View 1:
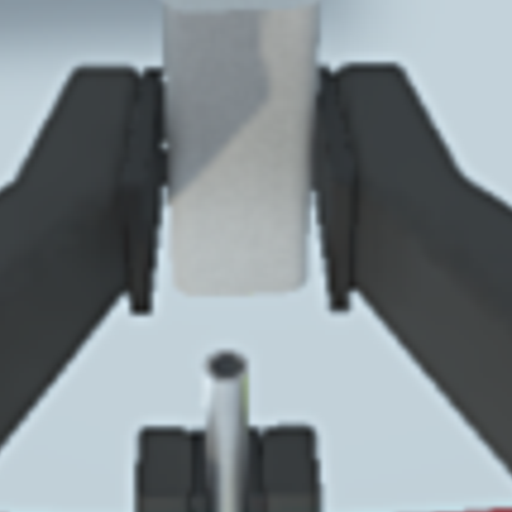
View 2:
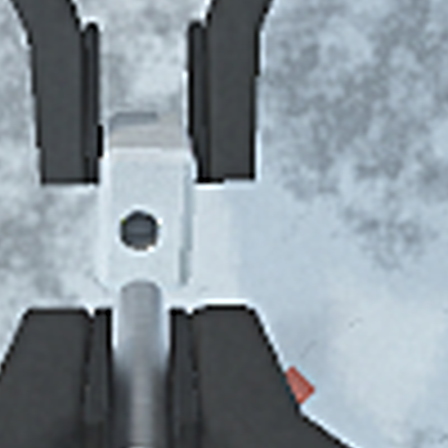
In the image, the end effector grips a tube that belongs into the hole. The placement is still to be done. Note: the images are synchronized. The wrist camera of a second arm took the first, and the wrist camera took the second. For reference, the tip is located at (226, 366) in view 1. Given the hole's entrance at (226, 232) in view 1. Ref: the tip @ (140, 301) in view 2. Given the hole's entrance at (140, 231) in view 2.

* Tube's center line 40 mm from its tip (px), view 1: (227, 507)
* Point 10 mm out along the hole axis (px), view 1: (226, 285)
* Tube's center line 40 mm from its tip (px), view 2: (140, 426)
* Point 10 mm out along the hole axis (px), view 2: (140, 247)
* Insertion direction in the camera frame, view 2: [0.00, -0.17, 0.98]
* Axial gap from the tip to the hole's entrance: 29.8 mm
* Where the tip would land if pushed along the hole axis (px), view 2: (140, 246)
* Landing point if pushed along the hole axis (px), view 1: (226, 219)

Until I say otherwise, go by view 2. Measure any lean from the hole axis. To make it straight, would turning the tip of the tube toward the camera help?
No

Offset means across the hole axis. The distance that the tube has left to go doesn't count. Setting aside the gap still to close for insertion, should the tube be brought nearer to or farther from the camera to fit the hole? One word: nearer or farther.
nearer

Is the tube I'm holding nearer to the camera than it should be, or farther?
It's farther than it should be.
